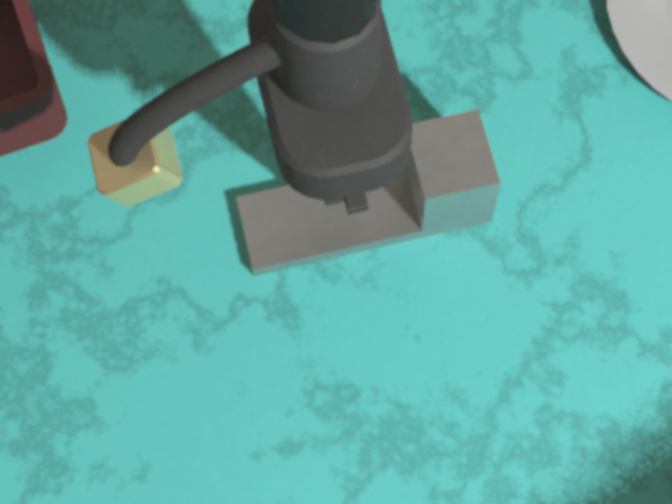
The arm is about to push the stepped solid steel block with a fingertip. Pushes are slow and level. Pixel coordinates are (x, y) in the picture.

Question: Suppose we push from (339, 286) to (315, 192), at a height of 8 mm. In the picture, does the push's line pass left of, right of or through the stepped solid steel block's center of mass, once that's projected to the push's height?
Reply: Left of it

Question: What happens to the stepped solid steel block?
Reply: It slides, and turns clockwise by about 30° (seen from above).
